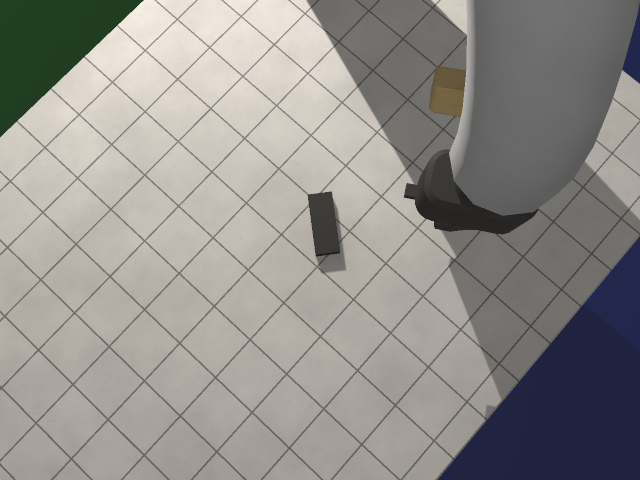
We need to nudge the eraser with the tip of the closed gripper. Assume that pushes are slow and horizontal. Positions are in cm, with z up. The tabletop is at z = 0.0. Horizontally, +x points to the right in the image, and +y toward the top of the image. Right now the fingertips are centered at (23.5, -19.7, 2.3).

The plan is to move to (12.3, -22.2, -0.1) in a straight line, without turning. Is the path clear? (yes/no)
no
